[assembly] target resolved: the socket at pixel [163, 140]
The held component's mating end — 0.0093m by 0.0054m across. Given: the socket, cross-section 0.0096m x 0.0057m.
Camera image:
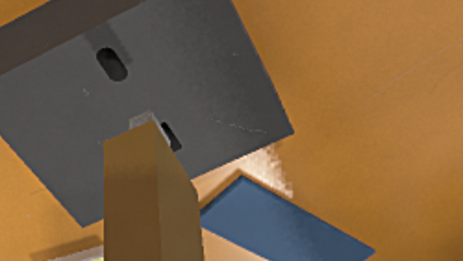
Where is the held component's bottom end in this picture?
[149, 130]

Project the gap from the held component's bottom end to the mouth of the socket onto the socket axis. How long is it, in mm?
10.0 mm

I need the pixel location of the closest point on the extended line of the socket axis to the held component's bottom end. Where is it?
[170, 170]

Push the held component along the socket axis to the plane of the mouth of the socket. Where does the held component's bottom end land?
[142, 100]

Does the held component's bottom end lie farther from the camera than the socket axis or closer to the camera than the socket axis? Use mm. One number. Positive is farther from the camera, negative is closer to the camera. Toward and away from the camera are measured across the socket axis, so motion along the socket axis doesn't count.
-12.8

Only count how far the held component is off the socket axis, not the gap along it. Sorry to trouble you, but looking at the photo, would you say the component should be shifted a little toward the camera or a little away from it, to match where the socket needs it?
away

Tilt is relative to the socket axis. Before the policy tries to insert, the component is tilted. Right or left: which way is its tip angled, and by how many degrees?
Right, 5 degrees

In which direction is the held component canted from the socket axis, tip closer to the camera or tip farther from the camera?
farther

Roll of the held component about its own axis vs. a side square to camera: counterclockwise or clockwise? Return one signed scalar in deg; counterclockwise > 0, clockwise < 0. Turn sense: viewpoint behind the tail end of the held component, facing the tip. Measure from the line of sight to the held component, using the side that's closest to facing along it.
+25
